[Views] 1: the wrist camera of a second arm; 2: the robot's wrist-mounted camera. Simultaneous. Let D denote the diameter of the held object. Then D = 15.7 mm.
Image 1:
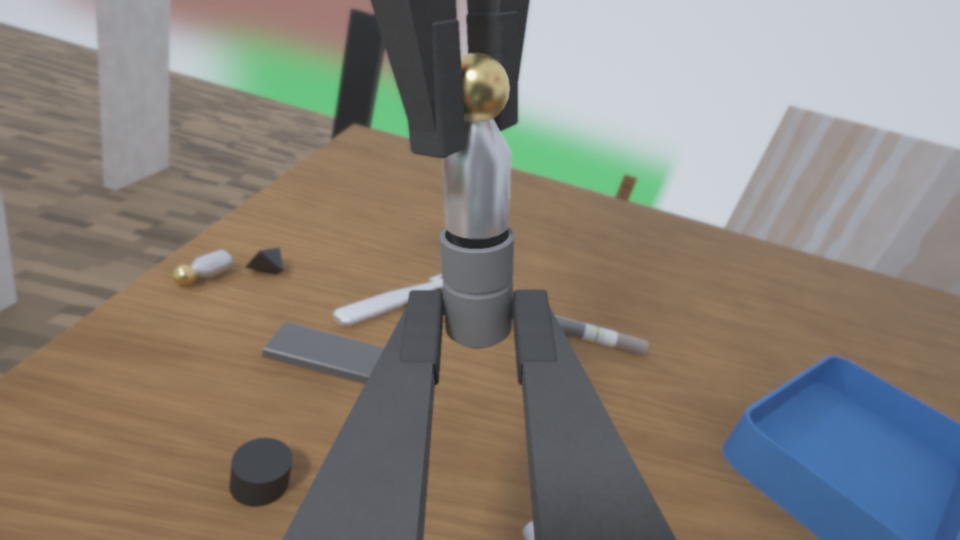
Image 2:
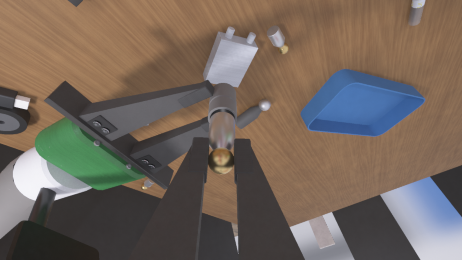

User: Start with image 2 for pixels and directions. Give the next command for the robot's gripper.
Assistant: It's lined up and straight, so guide it straight in.
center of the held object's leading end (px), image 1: (476, 225)
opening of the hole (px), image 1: (477, 233)
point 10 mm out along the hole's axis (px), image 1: (476, 196)
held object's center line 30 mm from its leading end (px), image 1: (476, 99)
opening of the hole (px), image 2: (222, 119)
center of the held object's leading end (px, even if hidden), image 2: (222, 121)
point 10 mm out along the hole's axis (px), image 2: (222, 129)
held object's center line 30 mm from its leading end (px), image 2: (221, 157)
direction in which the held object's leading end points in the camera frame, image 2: [-0.01, -0.67, 0.74]
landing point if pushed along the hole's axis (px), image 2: (222, 119)
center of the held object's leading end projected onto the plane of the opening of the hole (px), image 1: (477, 233)
